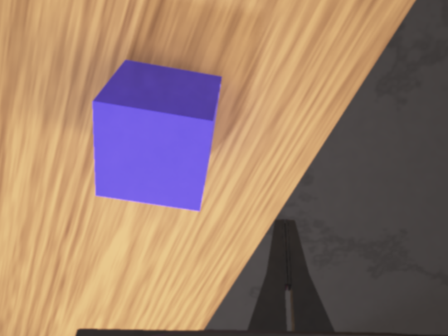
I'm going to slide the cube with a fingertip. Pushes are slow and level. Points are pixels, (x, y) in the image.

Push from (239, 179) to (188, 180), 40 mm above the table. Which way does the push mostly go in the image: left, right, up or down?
left

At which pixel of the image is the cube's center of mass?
(161, 133)

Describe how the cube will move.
It slides, and turns clockwise by about 15° (seen from above).
